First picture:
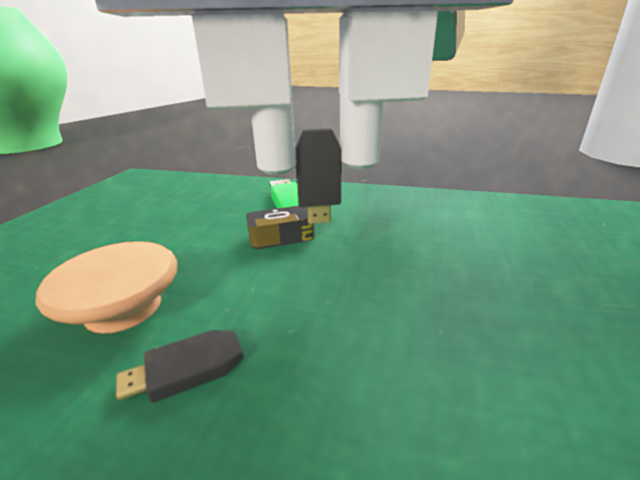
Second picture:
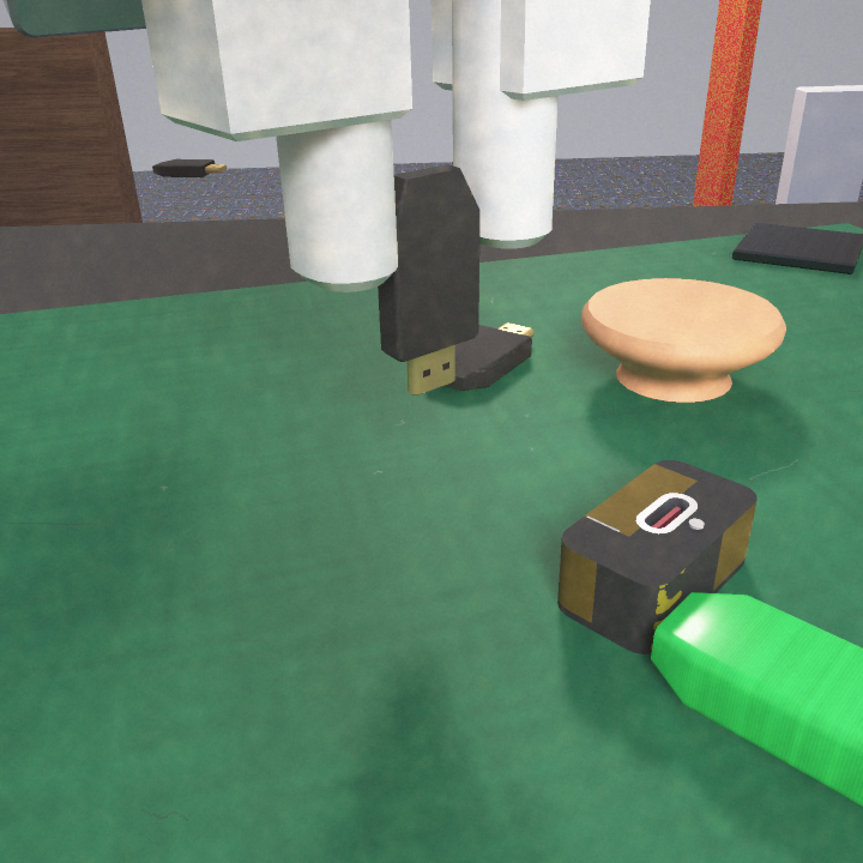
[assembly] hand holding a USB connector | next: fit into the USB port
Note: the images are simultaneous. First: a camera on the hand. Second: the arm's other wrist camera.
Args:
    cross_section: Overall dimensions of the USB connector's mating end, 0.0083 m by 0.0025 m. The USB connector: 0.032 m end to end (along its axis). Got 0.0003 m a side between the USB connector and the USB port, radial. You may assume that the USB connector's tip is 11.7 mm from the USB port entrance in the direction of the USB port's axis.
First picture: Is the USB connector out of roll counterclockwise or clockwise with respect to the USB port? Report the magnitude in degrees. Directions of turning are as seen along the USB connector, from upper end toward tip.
Clockwise, 9°
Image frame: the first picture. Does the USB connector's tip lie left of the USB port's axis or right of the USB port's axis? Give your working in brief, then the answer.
Tip at [319, 221], USB port at [277, 215]
Gap along the axis ≈ 11.7 mm
Pushed straight in, it lands at [320, 250]
Its miss has a component of 40.7 px right
Scale that way ≈ 2.42 px/mm
Offset = 40.7 / 2.42 = 16.8 mm
Answer: Right
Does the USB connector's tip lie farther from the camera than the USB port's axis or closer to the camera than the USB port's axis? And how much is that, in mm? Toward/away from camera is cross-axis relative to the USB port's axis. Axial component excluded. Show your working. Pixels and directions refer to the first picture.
The first picture: tip at [319, 221], USB port at [277, 215]
The second picture: tip at [431, 386], USB port at [667, 512]
Let g be the gap along the axis, d the offset away from the first picture's camera, and s the offset to the right in the first picture
s ≈ 16.8 mm
In the first picture it looks -3.6 mm out along the axis: 0.91 g + 0.42 d - 0.02 s = -3.6
In the second picture it looks -36.4 mm across the axis (right is positive): 0.8 d - 0.61 s = -36.4
Solving: g = 11.5 mm, d = -32.7 mm
Answer: Closer, 32.7 mm
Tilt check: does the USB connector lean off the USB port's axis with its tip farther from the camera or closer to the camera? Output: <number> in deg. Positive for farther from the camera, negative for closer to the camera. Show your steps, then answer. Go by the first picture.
If it were straight, the USB connector would be seen about 64° from end-on
It's seen about 65° from end-on
Its upper end leans 65 - 64 = 1° farther from the camera, so its tip points closer to the camera
Answer: -1
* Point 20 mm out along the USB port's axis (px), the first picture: [273, 172]
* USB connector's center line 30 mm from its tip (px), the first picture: [317, 136]
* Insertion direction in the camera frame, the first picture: [0.03, 0.87, 0.49]
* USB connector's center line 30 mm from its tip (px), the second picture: [427, 186]
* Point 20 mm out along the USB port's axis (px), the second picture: [685, 383]
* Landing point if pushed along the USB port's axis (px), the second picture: [433, 452]
